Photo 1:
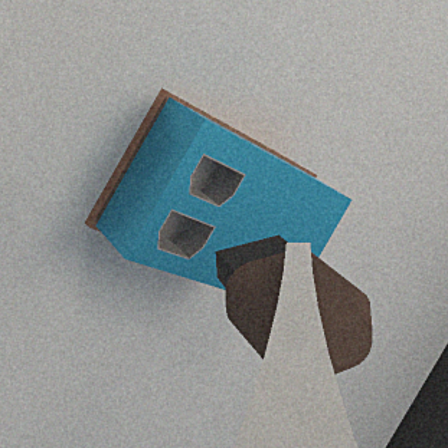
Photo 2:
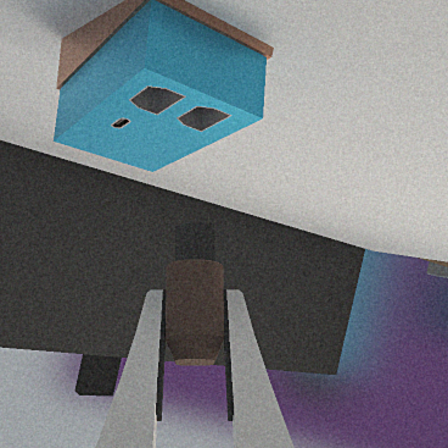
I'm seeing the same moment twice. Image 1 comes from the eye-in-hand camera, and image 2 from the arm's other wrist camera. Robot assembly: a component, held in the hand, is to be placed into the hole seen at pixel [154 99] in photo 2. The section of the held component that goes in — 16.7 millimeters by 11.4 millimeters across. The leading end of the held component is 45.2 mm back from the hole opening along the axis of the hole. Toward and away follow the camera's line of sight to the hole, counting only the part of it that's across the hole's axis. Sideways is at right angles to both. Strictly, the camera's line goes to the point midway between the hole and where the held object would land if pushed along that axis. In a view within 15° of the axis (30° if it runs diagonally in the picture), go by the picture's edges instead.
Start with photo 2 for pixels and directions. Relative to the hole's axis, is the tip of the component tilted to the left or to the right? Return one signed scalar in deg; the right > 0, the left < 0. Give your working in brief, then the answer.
Tip at (194, 232)
30 mm back along its center line: (194, 330)
If it were straight, that would be at (186, 331)
The difference has a component of 7.2 px to the right
At about 3.43 px/mm, that's 7.2 / 3.43 = 2.1 mm
Its rear end leans asin(2.1 / 30) = 4° that way, so its tip points to the left
Final answer: -4

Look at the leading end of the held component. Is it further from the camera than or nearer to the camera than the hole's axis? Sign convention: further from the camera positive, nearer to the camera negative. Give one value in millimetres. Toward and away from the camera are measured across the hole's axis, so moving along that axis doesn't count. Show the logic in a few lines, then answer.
Photo 2: tip at (194, 232), hole at (154, 99)
Photo 1: tip at (248, 263), hole at (183, 236)
Let g be the gap along the axis, d the offset away from photo 2's camera, and s the offset to the right in photo 2
s ≈ 16.3 mm
In photo 2 it looks 36.8 mm out along the axis: 0.89 g + 0.45 d - 0.02 s = 36.8
In photo 1 it looks -5.6 mm across the axis (down is positive): -0.75 d - 0.66 s = -5.6
Solving: g = 45.2 mm, d = -6.9 mm
Final answer: -6.9

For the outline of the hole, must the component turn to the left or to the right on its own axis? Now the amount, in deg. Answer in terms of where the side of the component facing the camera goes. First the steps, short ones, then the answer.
Across its tip, its midline runs from (176, 232) to (213, 232)
Matched to the hole, that would run from (179, 228) to (209, 235)
So it's rolled about 35° to the left
Final answer: right, 35°

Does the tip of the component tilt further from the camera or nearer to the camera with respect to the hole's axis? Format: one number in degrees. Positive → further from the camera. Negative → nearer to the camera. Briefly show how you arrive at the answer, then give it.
If it were straight, the component would be seen about 76° from end-on
It's seen about 70° from end-on
Its rear end leans 76 - 70 = 6° nearer to the camera, so its tip points further from the camera
Final answer: 6
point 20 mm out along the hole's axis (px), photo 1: (216, 266)
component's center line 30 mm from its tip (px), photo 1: (313, 325)
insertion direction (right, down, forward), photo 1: [-0.60, -0.36, 0.72]
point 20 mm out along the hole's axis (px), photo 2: (149, 156)
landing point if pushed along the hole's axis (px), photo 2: (205, 94)
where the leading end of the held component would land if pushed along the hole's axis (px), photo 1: (164, 191)

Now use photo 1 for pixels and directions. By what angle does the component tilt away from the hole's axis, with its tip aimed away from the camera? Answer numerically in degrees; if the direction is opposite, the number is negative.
7

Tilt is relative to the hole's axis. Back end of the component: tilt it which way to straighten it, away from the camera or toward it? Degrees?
Away from the camera, 7°
